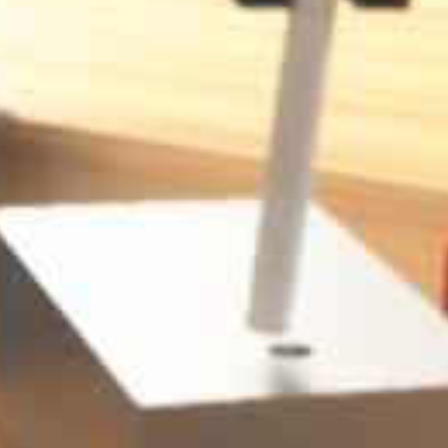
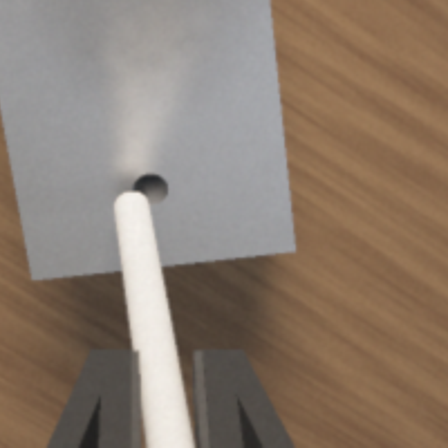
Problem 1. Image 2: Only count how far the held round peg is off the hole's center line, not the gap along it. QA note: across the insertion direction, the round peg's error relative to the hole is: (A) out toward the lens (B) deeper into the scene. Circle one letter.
B
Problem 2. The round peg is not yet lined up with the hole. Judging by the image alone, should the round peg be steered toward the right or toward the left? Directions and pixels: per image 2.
Toward the right
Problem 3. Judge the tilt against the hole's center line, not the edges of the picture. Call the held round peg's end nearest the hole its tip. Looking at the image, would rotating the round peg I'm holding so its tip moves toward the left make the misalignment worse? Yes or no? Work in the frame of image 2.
Yes
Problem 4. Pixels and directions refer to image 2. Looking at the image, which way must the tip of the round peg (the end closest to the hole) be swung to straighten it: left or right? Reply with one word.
right
